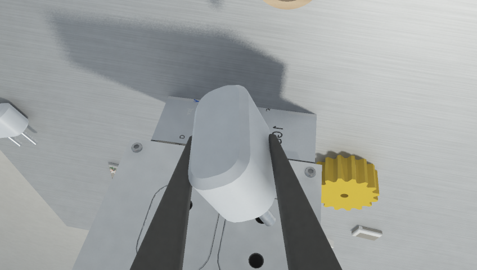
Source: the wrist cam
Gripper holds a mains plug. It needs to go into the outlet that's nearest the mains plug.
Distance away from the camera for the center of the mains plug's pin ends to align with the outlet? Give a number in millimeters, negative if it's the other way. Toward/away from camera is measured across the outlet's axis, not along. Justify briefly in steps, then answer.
Tip at (268, 198), outlet at (259, 237)
Gap along the axis ≈ 25.9 mm
Pushed straight in, it lands at (264, 225)
Its miss has a component of 12.8 px away from the camera
Scale that way ≈ 2.25 px/mm
Offset = 12.8 / 2.25 = 5.7 mm
Answer: -5.7

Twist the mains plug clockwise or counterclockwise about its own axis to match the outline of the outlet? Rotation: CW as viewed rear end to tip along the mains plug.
Clockwise

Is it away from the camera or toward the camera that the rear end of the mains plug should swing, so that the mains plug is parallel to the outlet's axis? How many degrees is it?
0°

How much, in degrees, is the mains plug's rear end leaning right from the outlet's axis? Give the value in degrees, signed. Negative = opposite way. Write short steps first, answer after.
Tip at (268, 198)
30 mm back along its center line: (233, 151)
If it were straight, that would be at (275, 152)
The difference has a component of 41.9 px left
At about 3.26 px/mm, that's 41.9 / 3.26 = 12.9 mm
Its rear end leans asin(12.9 / 30) = 25° that way, so its tip points right
Answer: -25

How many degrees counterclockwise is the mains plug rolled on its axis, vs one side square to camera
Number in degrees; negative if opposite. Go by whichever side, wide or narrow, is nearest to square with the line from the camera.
-27

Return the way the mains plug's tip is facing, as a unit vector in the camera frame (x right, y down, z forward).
[0.42, 0.61, 0.67]

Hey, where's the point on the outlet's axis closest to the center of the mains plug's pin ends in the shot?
(262, 211)

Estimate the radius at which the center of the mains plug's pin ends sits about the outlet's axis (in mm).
5.9
